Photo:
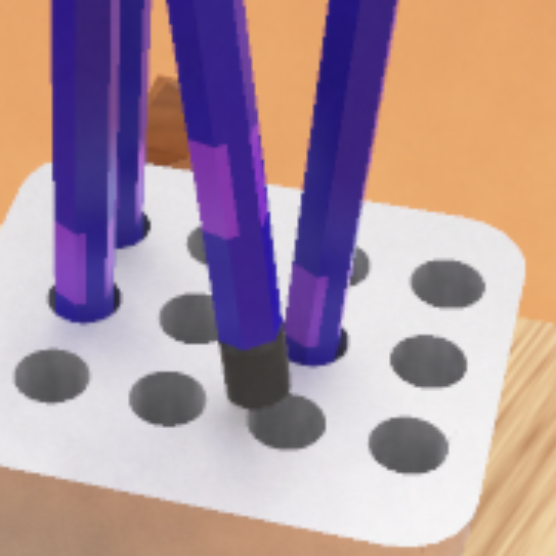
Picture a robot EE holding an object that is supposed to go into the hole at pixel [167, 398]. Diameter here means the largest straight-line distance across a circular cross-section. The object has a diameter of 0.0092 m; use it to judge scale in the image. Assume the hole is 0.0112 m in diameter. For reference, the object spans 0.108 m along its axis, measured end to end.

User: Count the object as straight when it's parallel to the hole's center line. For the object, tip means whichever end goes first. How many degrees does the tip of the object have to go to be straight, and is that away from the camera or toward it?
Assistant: 7°, away from the camera
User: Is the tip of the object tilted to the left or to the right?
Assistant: The tip is tilted to the right.
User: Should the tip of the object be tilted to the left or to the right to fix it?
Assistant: The tip should be tilted to the left.
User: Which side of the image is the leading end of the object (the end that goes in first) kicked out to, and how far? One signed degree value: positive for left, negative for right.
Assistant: -12°
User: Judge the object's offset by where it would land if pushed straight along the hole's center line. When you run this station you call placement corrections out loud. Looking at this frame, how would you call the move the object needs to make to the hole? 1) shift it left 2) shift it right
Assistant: 1
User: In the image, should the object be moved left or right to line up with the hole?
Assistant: Left
